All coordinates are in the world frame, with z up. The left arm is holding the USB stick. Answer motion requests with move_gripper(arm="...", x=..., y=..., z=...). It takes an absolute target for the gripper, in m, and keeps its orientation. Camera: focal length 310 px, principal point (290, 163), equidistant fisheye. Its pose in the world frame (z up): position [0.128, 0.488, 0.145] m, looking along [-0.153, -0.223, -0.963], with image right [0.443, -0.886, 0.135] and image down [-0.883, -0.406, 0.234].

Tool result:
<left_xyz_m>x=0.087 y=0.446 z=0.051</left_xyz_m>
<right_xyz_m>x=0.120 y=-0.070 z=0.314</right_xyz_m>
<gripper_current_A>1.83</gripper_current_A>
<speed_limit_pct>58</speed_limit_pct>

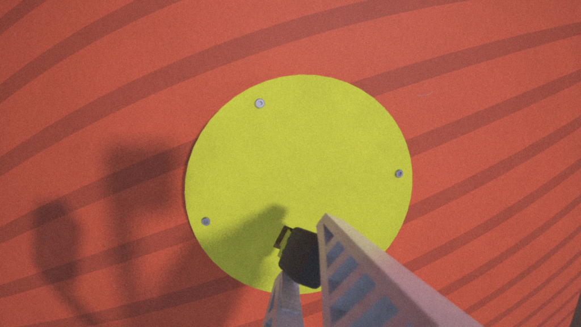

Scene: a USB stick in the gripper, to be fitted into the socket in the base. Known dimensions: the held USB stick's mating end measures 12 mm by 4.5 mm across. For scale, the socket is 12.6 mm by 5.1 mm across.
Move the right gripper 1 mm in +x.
move_gripper(arm="right", x=0.121, y=-0.070, z=0.314)

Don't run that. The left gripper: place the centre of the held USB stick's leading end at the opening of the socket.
move_gripper(arm="left", x=0.084, y=0.445, z=0.038)
